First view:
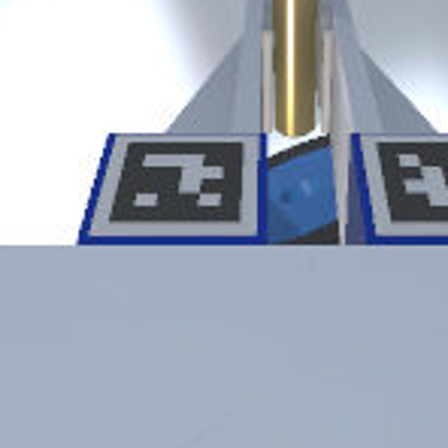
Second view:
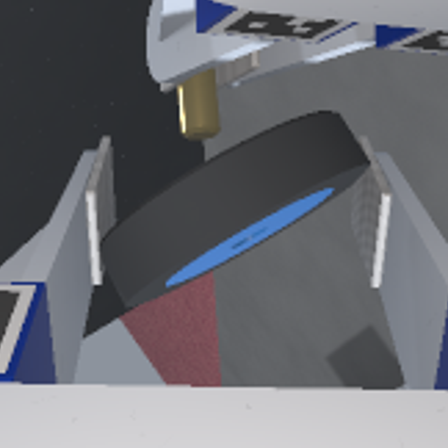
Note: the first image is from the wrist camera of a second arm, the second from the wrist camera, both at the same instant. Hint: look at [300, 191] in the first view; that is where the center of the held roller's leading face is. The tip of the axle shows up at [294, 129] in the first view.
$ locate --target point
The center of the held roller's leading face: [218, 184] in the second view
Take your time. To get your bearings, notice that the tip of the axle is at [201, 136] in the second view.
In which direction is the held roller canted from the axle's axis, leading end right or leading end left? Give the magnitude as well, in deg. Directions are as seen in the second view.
Left, 24°
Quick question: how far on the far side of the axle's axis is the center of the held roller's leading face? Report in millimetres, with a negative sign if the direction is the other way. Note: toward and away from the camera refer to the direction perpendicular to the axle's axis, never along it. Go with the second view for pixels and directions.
-3
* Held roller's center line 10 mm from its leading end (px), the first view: [321, 240]
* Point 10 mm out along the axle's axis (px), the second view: [206, 188]
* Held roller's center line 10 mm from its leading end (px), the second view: [246, 232]
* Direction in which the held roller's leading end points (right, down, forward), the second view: [-0.48, -0.85, 0.22]
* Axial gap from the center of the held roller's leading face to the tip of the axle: 10 mm
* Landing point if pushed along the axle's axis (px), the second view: [213, 130]
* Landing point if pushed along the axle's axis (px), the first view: [300, 140]
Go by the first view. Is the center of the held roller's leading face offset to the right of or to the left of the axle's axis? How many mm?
Right, 1 mm
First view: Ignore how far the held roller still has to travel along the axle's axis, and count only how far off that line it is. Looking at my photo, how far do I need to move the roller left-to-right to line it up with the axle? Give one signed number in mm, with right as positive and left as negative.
-1 mm
